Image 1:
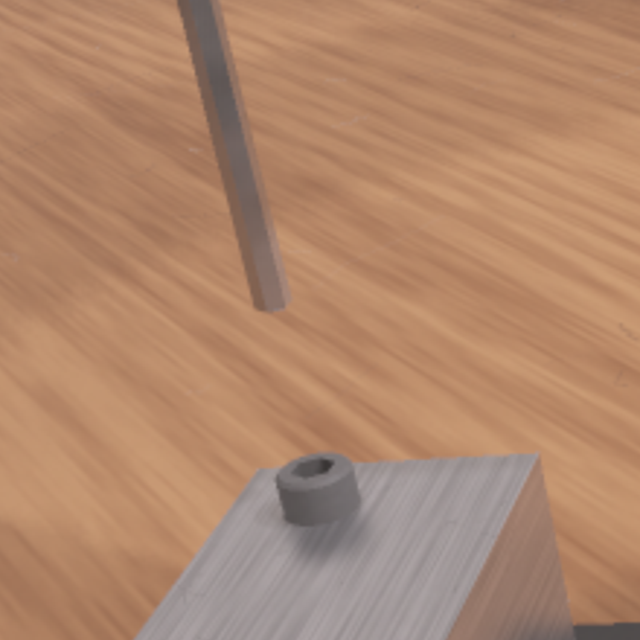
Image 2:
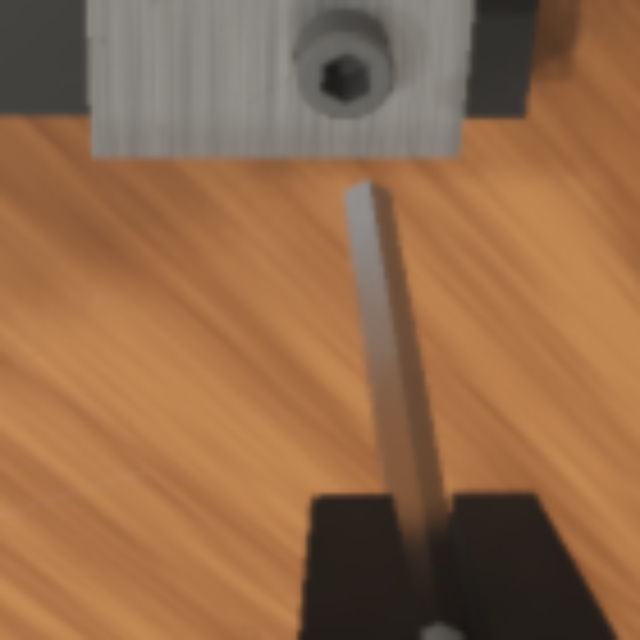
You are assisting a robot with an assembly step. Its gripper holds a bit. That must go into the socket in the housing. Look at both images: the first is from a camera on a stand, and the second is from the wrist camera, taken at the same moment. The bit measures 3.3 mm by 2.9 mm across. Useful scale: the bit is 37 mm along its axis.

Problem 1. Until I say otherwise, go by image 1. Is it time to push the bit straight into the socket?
Yes. It's lined up and straight, so slide it straight in.
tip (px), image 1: (273, 306)
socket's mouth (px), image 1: (312, 468)
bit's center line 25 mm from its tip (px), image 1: (203, 21)
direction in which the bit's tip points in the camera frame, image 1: [0.14, 0.88, 0.46]
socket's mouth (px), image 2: (346, 78)
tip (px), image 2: (366, 200)
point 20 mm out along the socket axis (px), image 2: (373, 237)
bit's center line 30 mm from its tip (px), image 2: (419, 537)
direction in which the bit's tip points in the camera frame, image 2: [0.00, -0.53, 0.85]
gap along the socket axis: 15.4 mm
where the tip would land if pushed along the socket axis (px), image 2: (346, 82)
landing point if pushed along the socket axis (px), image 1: (313, 466)
